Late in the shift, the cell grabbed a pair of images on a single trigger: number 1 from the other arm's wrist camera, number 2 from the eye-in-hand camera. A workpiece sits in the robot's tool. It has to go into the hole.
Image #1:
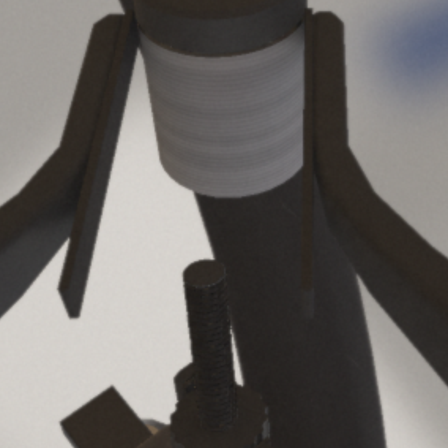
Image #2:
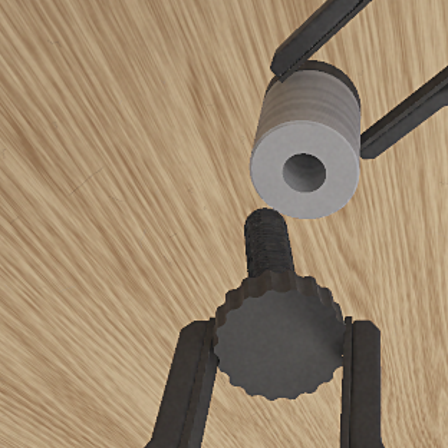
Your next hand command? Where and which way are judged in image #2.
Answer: Swing the workpiece's rear end 8° left and 9° farther from the camera, pivoting on its tip. Move the workpiece 4.5 mm right and 3.4 mm farther from the camera. Then guide it straight in.
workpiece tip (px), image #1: (203, 271)
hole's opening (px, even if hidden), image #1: (235, 145)
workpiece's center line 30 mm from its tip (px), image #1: (220, 438)
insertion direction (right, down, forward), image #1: [-0.02, -0.80, -0.60]
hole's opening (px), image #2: (304, 173)
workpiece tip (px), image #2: (265, 226)
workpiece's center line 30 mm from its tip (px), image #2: (281, 347)
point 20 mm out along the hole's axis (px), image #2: (295, 244)
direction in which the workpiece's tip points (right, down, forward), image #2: [-0.15, -0.59, 0.80]
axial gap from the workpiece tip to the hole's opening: 21.9 mm
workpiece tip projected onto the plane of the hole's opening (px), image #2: (279, 149)
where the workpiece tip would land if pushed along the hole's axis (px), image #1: (187, 147)
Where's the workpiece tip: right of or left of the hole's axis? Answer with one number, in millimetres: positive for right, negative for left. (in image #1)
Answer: -5.6
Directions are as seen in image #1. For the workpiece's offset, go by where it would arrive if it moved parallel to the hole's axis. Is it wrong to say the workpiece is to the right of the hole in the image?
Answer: Yes
